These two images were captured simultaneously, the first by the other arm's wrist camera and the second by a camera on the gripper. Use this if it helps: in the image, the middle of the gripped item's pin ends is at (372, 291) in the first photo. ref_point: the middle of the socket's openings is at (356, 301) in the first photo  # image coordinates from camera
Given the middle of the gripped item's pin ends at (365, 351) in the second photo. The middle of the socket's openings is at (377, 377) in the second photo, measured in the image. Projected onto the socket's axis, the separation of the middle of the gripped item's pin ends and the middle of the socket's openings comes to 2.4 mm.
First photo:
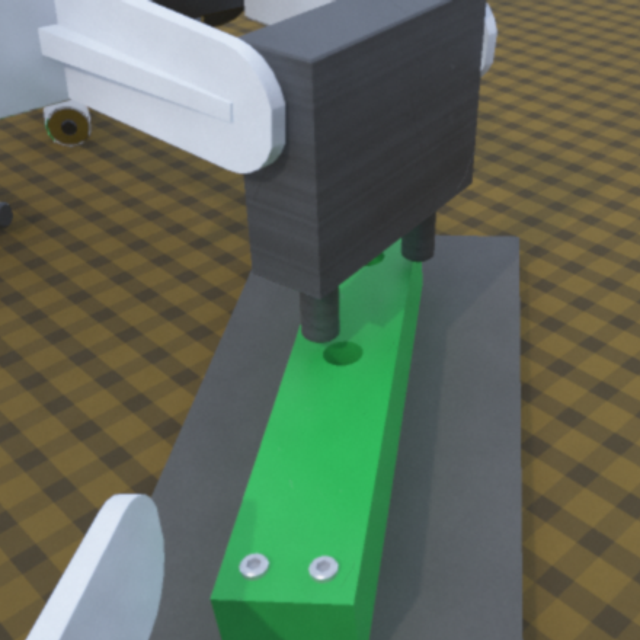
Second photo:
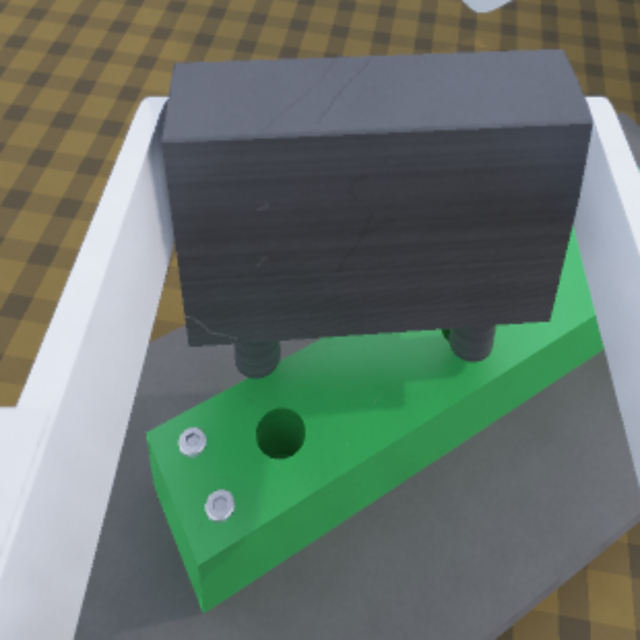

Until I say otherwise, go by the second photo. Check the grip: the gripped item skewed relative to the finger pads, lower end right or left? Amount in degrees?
2° left
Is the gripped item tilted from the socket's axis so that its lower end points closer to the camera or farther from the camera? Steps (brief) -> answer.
Lower end at (365, 351)
50 mm back along its center line: (377, 128)
If it were straight, that would be at (392, 144)
The difference has a component of 14.2 px farther from the camera
At about 5.67 px/mm, that's 14.2 / 5.67 = 2.5 mm
Its top leans asin(2.5 / 50) = 3° that way, so its lower end points closer to the camera
Answer: closer
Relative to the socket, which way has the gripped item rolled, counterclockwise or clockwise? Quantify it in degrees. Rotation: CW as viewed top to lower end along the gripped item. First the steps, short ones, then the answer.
Across its lower end, its midline runs from (235, 361) to (491, 342)
Matched to the socket, that would run from (248, 417) to (467, 294)
So it's rolled about 27° clockwise
Answer: 27° clockwise
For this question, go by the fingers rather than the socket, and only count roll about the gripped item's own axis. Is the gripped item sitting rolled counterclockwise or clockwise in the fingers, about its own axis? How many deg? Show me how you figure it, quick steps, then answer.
Across its lower end, its midline runs from (235, 361) to (491, 342)
Square in the fingers, that would run from (237, 348) to (493, 354)
So it's rolled about 6° counterclockwise
Answer: 6° counterclockwise
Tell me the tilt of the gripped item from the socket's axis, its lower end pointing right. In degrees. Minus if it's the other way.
3
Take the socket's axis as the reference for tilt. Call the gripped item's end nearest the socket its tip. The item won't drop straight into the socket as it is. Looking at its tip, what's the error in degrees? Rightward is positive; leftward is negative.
+3°
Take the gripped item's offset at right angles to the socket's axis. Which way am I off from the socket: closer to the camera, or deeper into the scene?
Deeper into the scene.
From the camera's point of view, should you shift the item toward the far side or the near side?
The near side
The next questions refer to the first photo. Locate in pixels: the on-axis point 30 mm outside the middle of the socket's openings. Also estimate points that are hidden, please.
(343, 168)
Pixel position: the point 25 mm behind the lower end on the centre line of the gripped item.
(373, 180)
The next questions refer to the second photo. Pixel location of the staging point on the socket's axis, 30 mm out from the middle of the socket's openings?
(393, 267)
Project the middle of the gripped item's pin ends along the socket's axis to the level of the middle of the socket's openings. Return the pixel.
(364, 359)
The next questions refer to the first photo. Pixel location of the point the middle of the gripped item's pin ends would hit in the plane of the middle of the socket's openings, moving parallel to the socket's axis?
(373, 301)
